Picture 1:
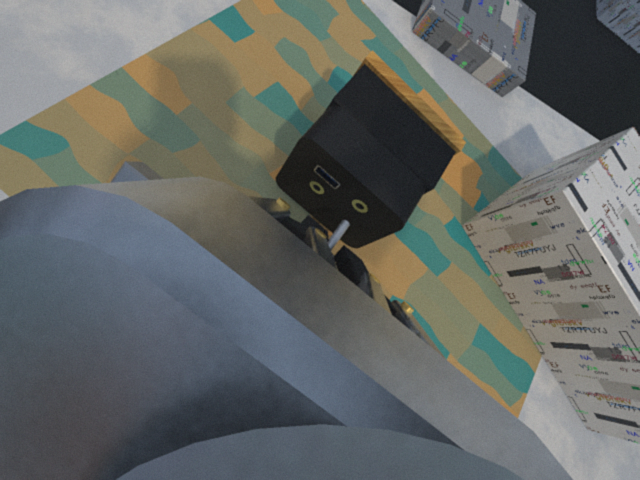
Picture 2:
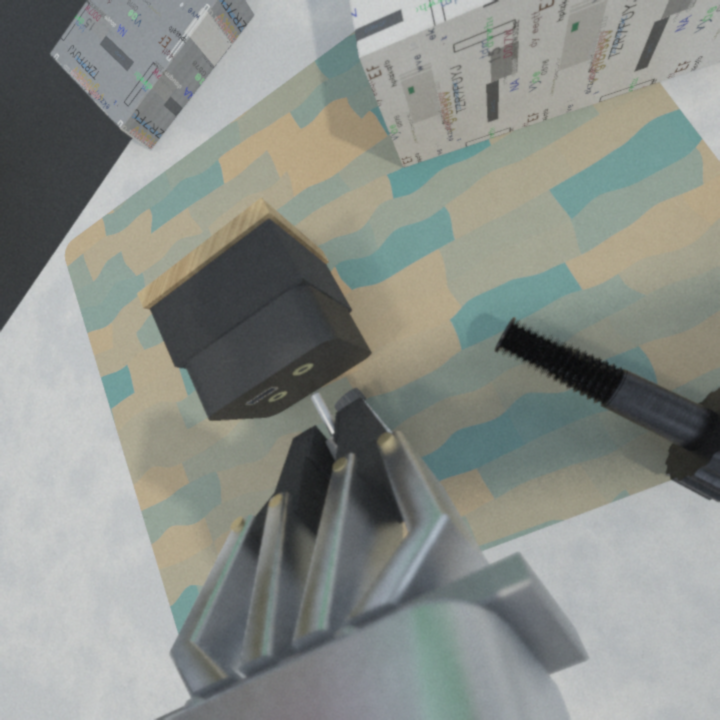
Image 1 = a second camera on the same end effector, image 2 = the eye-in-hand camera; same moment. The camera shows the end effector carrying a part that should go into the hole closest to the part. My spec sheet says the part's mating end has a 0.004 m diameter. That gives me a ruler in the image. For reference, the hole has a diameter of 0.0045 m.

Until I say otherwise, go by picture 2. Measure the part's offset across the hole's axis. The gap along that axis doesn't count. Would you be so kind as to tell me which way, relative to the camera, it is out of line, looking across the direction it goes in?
Away from the camera
